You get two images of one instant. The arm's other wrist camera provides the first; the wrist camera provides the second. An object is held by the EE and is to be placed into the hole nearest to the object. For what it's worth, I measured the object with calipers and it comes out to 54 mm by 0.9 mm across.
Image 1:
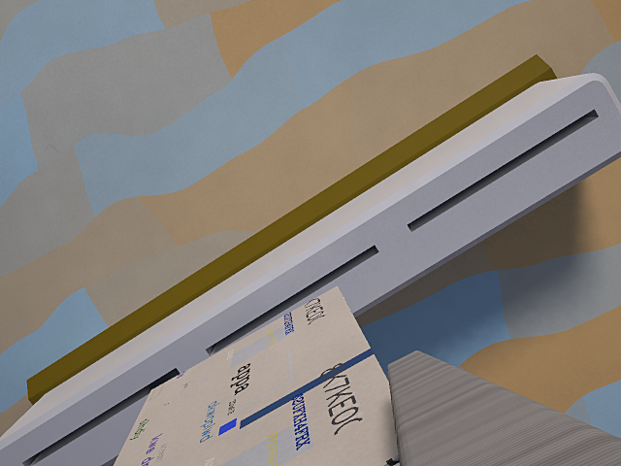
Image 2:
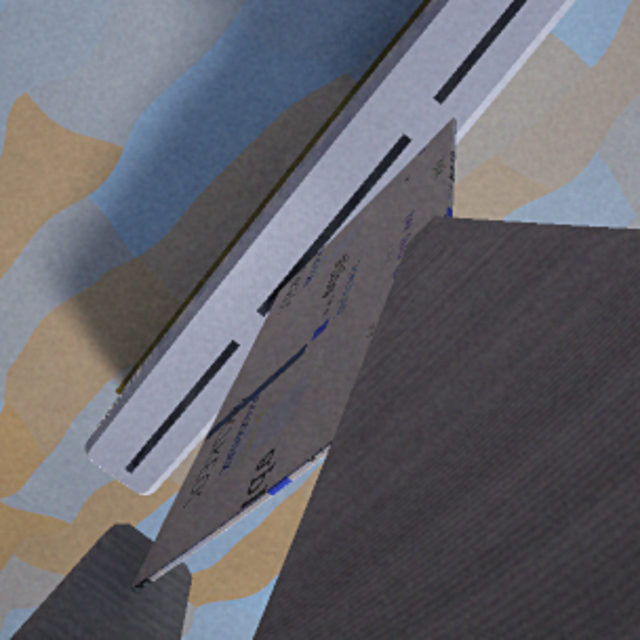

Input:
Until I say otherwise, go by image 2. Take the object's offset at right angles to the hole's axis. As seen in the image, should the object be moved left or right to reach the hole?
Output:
Left
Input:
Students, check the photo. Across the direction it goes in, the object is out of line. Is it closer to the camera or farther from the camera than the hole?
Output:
Closer
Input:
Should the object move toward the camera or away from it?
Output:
away
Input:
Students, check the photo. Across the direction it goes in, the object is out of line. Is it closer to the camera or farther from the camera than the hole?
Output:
Closer
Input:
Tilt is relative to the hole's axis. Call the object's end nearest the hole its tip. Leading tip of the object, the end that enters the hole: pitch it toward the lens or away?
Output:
Away
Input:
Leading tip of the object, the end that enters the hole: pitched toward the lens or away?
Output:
Toward the lens
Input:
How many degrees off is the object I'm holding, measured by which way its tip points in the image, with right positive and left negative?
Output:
2.9°
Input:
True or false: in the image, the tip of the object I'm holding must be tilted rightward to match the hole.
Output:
False
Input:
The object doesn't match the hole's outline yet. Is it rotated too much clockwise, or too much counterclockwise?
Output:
It's rotated too much clockwise.
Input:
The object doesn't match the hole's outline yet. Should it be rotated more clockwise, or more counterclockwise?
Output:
It should be rotated more counterclockwise.
